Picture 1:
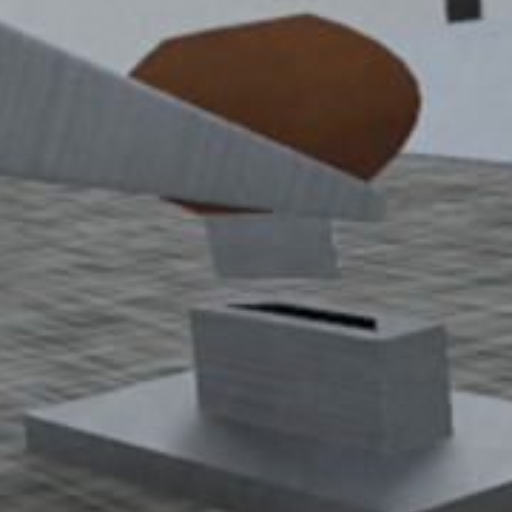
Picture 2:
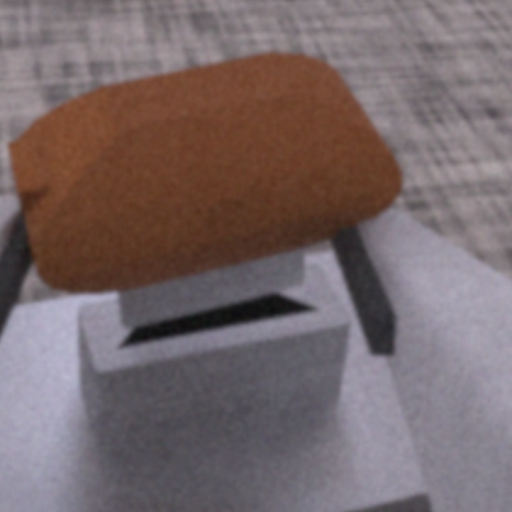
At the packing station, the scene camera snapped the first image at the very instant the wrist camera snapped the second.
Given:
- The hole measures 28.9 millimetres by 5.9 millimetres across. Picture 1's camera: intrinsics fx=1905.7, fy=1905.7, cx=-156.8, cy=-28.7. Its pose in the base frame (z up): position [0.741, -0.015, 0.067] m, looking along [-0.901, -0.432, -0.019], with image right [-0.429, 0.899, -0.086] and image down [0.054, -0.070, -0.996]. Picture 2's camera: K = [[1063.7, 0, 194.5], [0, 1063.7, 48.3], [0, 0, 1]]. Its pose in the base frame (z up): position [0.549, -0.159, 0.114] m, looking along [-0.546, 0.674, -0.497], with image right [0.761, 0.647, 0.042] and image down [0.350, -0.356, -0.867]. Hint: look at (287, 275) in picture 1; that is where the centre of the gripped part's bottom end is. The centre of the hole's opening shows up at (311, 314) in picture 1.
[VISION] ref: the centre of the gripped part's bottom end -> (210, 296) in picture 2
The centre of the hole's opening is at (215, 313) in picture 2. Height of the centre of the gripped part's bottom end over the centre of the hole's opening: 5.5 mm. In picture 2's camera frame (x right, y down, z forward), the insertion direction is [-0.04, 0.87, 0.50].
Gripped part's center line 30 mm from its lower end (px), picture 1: (240, 56)
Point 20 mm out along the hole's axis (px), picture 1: (299, 166)
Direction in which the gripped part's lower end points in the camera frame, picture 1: [0.20, 0.98, -0.04]
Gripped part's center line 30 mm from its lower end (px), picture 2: (200, 118)
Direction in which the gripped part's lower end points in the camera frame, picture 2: [0.05, 0.81, 0.58]
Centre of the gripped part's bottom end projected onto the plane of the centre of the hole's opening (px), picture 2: (208, 327)
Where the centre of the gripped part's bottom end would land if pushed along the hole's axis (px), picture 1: (290, 315)
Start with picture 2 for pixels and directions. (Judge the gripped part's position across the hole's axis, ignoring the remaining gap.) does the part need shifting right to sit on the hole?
yes
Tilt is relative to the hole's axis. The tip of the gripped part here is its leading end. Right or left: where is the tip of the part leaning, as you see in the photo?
right
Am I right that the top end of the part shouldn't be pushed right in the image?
No
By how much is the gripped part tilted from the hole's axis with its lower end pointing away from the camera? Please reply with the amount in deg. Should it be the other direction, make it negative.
6
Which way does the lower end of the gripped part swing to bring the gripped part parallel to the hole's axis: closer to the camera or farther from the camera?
Closer
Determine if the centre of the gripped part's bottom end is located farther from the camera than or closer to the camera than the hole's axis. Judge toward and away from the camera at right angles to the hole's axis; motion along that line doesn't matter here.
Closer
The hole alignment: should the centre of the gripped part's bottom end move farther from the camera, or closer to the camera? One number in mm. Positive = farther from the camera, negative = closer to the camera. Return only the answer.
2.6
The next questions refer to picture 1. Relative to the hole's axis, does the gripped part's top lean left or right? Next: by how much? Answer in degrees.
Left, 7 deg
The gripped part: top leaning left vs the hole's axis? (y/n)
Yes
